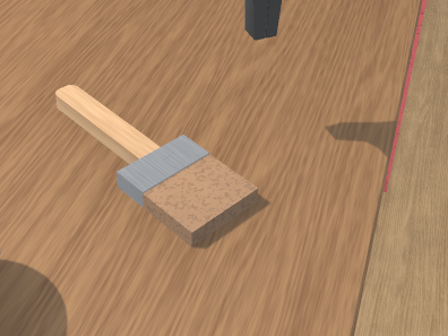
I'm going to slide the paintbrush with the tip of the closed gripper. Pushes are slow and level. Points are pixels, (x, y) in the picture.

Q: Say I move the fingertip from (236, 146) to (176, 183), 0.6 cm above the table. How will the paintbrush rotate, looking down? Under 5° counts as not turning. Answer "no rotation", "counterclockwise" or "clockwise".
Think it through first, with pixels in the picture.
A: In the picture, it goes mostly left.
The center of mass is at (156, 163).
The push's line passes below the center of mass.
Pushing left, below the center of mass, turns it clockwise.
Answer: clockwise
